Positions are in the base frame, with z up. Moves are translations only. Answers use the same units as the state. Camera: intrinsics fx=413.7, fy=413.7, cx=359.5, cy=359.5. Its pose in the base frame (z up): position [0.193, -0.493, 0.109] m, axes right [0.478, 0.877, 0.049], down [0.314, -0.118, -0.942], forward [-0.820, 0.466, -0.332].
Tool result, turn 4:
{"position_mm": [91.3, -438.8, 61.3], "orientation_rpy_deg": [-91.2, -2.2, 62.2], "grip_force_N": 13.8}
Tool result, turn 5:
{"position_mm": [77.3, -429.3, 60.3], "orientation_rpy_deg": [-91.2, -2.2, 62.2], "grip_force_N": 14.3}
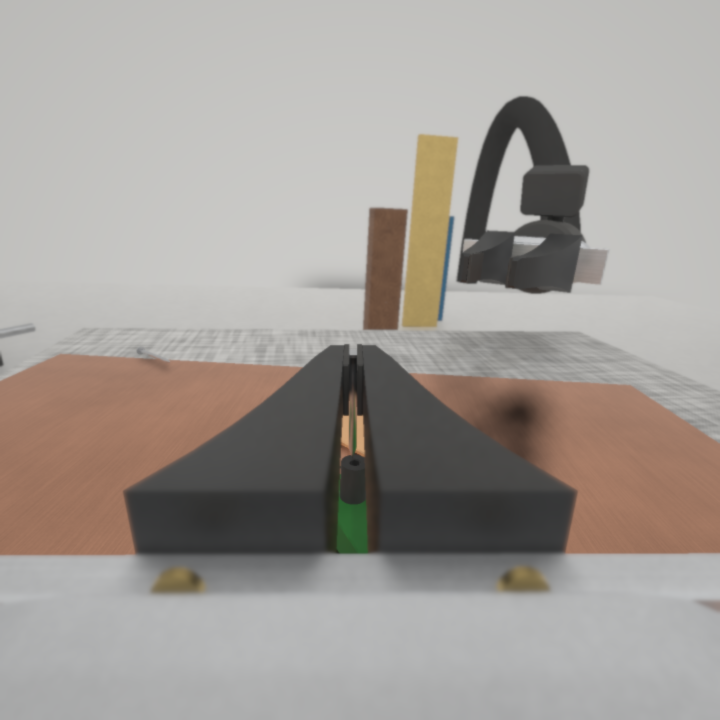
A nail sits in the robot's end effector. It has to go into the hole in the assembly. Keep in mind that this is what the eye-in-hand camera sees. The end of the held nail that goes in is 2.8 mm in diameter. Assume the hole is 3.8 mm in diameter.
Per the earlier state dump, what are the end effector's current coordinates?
[77.3, -429.3, 60.3]

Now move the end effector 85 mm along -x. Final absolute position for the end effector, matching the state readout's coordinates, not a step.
[-7.7, -429.3, 60.3]

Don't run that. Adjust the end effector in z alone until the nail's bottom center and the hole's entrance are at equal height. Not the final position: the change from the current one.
[0.0, 0.0, -2.2]
